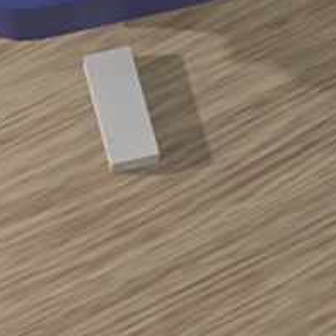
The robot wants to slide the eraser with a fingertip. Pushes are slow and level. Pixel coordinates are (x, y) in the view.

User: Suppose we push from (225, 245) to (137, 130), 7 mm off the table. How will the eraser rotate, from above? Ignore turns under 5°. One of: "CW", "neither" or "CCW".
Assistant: neither
